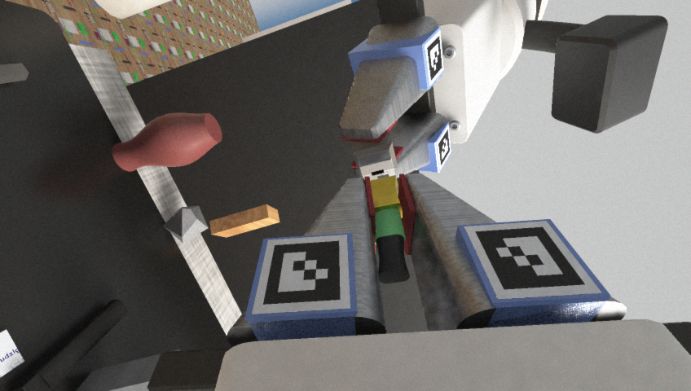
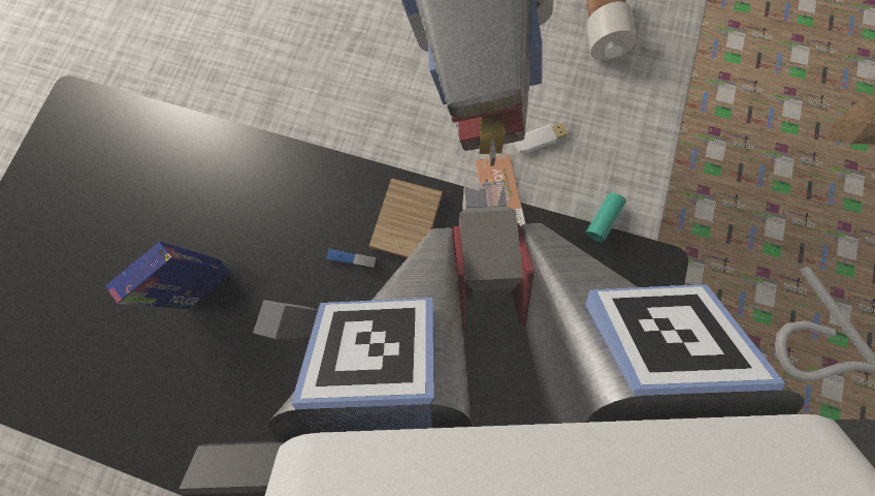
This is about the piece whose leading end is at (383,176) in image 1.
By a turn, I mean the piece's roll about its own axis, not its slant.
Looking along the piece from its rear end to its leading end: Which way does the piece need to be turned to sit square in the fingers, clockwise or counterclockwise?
Clockwise
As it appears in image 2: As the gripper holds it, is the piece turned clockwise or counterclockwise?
Clockwise
